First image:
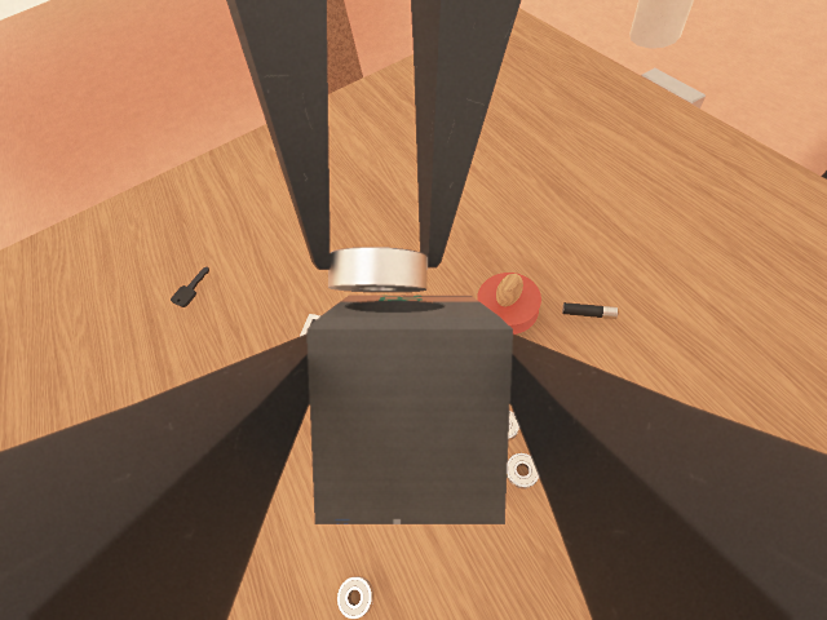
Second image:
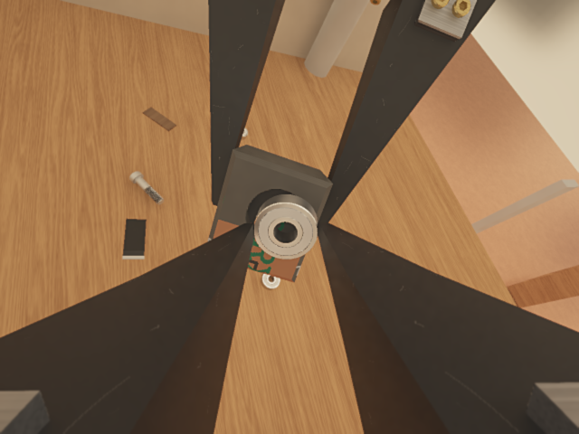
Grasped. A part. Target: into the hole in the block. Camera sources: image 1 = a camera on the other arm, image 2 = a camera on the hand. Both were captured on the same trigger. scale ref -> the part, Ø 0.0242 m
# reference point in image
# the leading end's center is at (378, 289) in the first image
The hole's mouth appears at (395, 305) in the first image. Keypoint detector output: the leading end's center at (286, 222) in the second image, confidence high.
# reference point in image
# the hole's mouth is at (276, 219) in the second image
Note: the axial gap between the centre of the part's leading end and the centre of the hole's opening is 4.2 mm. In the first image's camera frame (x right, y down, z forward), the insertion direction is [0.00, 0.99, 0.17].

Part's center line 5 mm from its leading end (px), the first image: (378, 268)
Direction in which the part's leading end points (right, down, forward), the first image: [-0.01, 1.00, -0.01]
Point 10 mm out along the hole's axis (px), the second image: (275, 226)
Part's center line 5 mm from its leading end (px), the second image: (285, 228)
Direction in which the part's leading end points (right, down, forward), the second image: [0.06, -0.46, 0.89]
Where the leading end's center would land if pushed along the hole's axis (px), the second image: (286, 219)
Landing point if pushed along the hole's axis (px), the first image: (378, 305)

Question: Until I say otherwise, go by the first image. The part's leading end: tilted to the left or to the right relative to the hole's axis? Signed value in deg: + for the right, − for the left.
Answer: -1.3

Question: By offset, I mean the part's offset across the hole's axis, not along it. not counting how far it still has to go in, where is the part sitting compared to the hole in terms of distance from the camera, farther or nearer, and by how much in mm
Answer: nearer, 0.9 mm

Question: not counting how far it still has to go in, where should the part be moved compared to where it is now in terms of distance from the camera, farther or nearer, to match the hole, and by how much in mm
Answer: farther, 0.9 mm

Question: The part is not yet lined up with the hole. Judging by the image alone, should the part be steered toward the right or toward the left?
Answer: Toward the right

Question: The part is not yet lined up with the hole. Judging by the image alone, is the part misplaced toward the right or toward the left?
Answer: Toward the left

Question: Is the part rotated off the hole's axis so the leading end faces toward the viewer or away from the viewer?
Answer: Toward

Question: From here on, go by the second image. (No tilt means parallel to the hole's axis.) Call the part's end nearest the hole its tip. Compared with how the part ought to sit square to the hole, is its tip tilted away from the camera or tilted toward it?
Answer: Toward it
